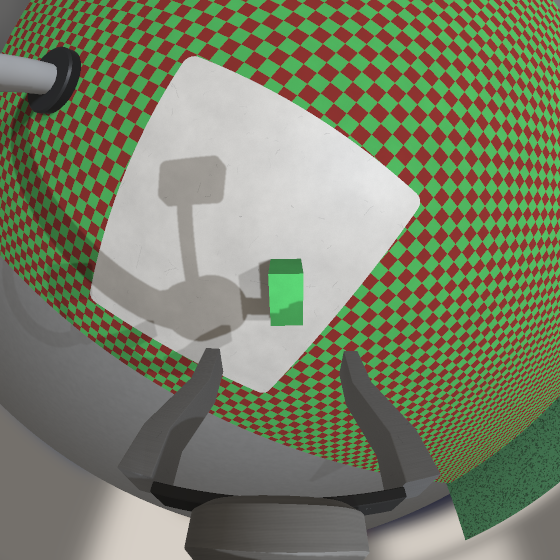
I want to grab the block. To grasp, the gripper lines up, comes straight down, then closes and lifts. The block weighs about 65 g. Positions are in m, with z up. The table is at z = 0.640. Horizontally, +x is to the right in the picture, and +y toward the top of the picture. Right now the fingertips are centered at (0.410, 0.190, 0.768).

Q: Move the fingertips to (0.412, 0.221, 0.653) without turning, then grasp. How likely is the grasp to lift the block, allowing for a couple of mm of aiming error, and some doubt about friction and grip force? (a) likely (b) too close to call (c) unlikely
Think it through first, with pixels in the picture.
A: Open fingertips: (245, 259) and (325, 260)
Their height above the table: 0.013 m
Way in: clear.
The fingers overlap it by 0.028 m from their tips.
Width at the pads: 0.031 m
Once gripped, the pads press on it head-on.
Weight: about 65 g
Center of mass: (286, 291), 0.026 m horizontally from the middle of where it's gripped
The pads can hold that.
Answer: a
